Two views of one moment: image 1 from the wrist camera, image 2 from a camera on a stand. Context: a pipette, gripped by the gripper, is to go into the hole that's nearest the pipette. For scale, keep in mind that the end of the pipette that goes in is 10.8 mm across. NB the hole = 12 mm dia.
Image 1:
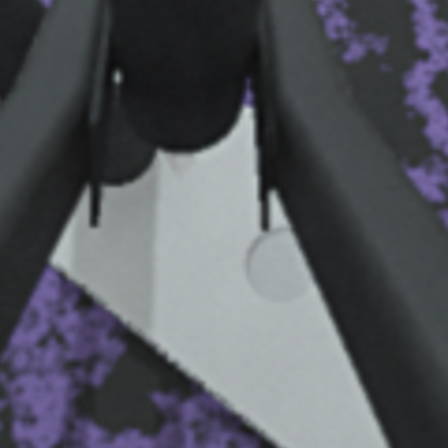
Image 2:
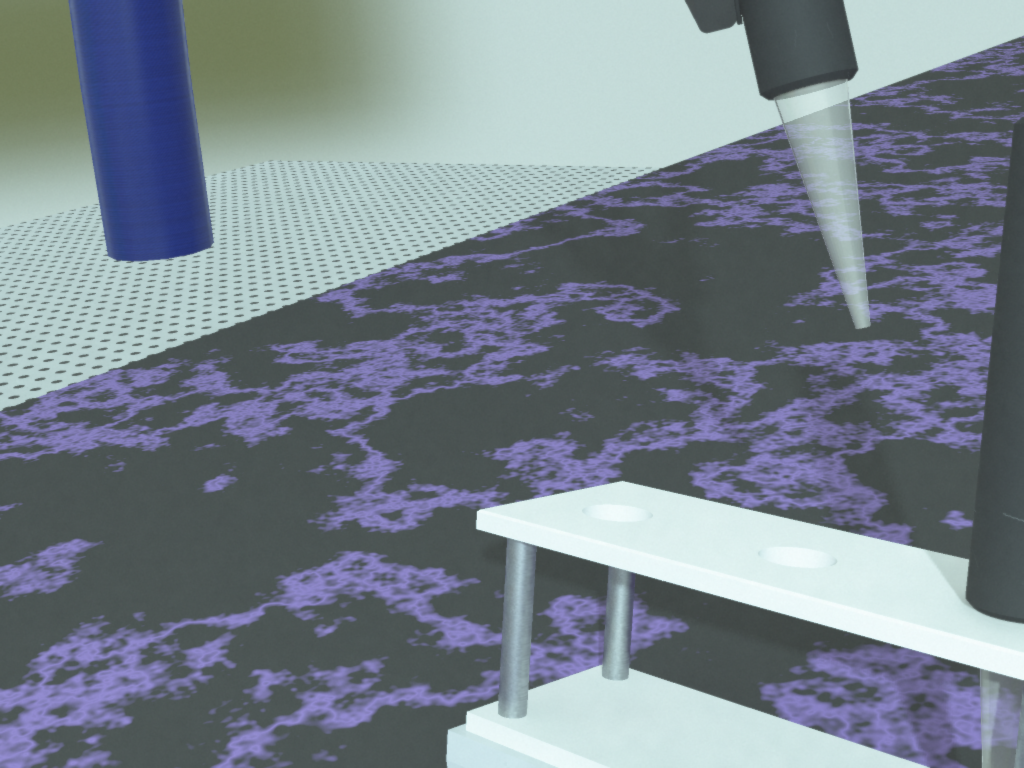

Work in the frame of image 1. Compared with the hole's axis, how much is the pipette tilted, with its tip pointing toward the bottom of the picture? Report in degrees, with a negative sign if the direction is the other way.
-3.9
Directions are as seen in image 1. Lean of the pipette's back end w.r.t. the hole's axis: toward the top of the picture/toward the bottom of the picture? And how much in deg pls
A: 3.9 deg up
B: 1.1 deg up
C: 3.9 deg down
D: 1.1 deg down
C
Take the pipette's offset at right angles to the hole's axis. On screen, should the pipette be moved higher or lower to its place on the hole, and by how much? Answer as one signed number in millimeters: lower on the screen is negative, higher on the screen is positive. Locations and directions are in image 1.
-5.1 mm
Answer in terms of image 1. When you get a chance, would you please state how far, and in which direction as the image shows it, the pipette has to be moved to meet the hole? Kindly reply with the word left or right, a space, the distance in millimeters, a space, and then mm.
right 5.9 mm
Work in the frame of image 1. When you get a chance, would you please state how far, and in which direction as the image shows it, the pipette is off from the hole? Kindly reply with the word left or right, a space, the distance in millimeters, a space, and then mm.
left 5.9 mm
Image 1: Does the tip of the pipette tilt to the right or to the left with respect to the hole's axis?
Left
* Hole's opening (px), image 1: (281, 264)
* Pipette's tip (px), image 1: (180, 169)
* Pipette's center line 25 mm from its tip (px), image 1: (182, 120)
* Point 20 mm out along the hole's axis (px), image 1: (251, 232)
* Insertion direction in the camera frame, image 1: [0.28, 0.46, 0.84]
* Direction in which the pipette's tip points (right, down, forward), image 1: [-0.01, 0.42, 0.91]
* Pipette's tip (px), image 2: (863, 327)
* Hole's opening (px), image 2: (797, 557)
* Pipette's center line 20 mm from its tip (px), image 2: (833, 193)
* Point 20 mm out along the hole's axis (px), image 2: (808, 429)
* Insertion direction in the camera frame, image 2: [-0.05, 0.99, 0.15]
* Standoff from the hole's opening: 36.4 mm
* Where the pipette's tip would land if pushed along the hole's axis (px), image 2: (841, 568)
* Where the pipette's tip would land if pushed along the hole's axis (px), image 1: (244, 235)
